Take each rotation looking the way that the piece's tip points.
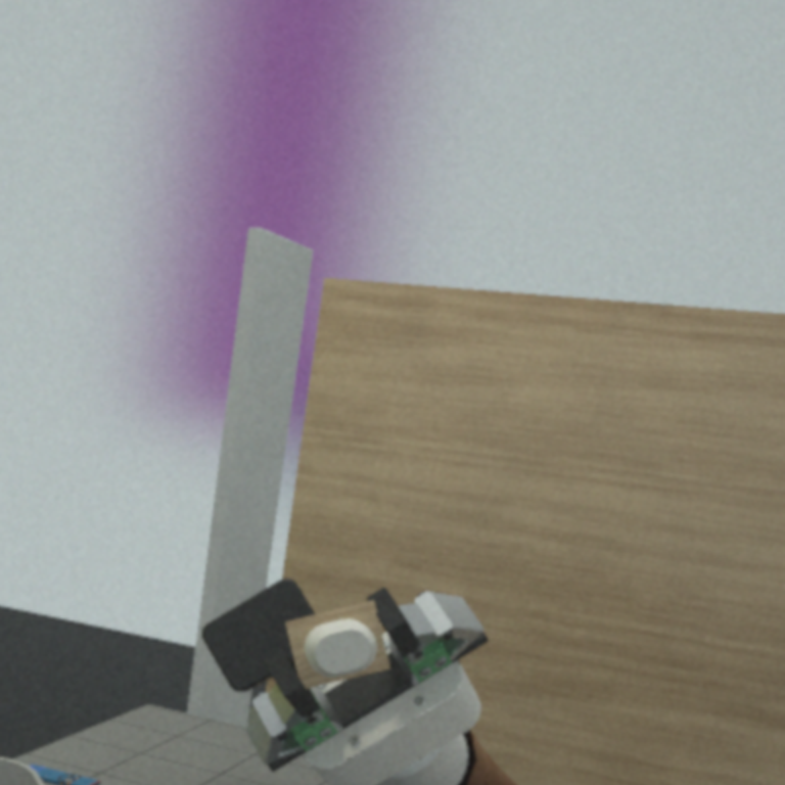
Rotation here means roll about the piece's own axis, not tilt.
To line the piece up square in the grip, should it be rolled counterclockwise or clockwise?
Clockwise

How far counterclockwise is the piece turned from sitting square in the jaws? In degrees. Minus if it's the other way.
19

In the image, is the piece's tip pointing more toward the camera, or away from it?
Toward
